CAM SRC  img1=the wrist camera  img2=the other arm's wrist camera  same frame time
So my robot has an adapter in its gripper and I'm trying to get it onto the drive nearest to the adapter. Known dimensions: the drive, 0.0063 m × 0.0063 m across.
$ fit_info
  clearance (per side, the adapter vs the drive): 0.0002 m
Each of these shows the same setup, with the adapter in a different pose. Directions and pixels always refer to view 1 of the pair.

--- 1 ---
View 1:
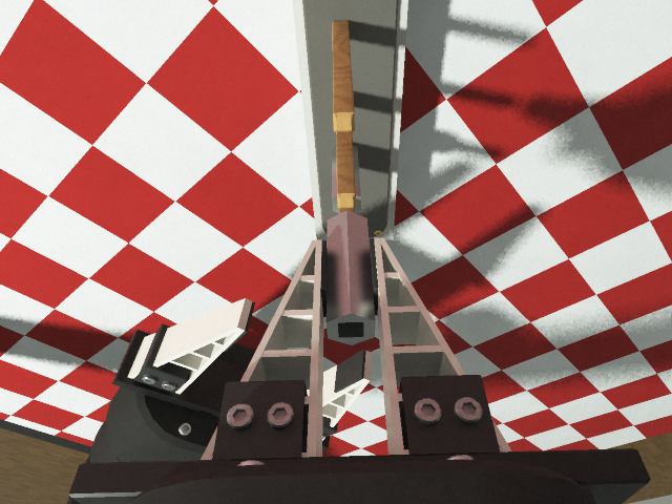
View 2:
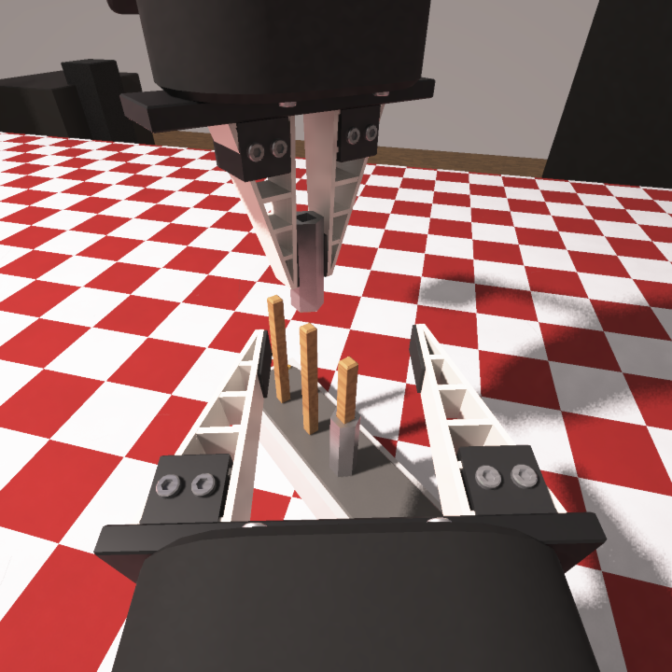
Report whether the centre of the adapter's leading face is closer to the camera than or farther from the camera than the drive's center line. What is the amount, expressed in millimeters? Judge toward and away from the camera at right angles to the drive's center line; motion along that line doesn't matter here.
0 mm
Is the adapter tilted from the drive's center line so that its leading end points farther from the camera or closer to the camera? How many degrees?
0 degrees
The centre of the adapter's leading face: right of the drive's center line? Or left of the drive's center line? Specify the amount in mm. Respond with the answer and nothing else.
0 mm
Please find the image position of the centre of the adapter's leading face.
(347, 226)
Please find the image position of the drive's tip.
(346, 202)
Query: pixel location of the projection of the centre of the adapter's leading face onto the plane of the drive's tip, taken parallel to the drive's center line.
(346, 202)

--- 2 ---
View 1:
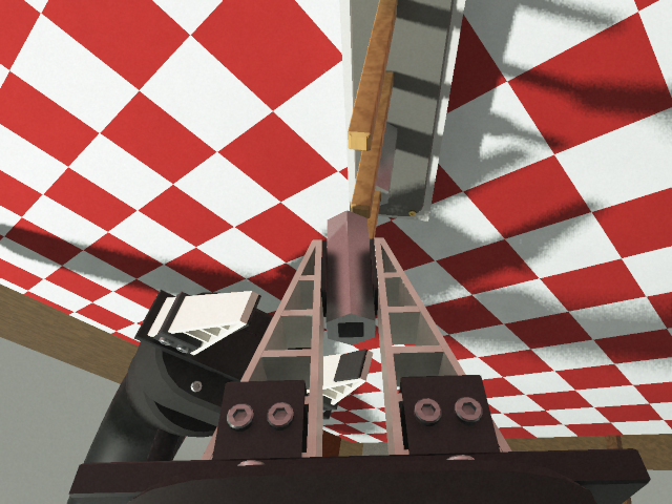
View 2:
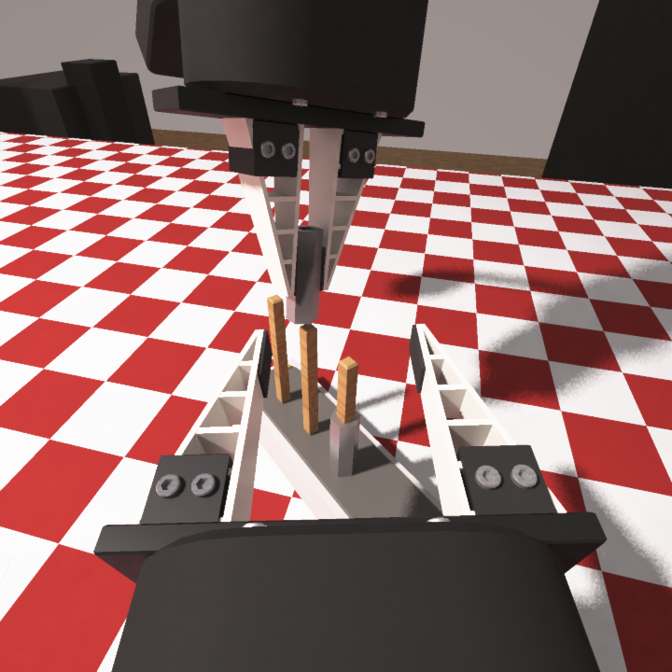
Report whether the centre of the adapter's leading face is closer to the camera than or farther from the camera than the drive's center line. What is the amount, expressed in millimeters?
1 mm farther
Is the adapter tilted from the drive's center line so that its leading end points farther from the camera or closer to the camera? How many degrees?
11 degrees farther
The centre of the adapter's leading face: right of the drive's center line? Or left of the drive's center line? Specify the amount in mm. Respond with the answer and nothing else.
3 mm left
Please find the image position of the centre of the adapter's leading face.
(347, 226)
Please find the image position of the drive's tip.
(360, 213)
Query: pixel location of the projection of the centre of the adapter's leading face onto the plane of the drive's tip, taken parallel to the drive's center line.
(350, 213)
